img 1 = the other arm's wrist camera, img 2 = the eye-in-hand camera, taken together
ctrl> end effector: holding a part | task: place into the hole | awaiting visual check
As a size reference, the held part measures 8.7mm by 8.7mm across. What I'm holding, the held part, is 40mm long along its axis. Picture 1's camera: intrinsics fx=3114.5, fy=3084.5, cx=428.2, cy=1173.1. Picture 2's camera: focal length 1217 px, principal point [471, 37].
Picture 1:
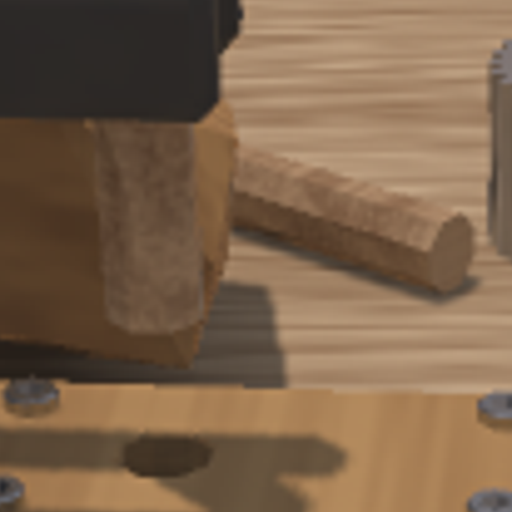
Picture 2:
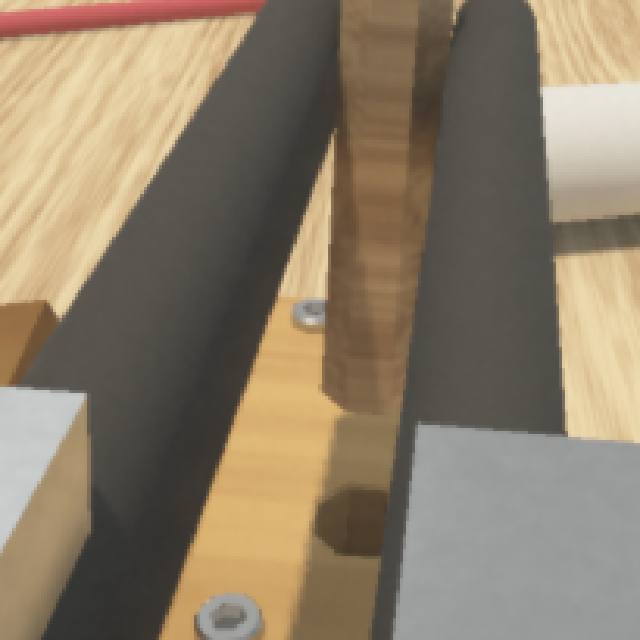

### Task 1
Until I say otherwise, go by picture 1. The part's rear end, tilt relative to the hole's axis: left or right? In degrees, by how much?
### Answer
0 degrees

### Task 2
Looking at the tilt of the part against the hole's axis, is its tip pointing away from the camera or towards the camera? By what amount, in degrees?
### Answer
0 degrees

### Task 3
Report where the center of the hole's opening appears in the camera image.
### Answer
[164, 453]

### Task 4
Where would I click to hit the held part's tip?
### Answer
[155, 312]

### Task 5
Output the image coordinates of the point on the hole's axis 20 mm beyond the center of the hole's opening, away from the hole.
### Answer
[151, 257]

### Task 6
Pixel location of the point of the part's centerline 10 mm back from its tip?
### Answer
[149, 209]

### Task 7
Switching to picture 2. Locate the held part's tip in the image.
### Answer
[371, 384]

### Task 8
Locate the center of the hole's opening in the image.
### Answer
[363, 518]

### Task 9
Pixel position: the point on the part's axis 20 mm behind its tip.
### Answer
[386, 179]

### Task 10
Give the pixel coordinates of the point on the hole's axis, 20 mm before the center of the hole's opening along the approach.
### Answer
[375, 331]

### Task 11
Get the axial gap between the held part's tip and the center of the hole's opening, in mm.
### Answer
14.6

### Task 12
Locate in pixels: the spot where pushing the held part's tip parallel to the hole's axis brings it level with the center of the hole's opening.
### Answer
[362, 518]

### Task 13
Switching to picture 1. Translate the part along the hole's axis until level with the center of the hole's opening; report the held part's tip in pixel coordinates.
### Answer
[164, 453]
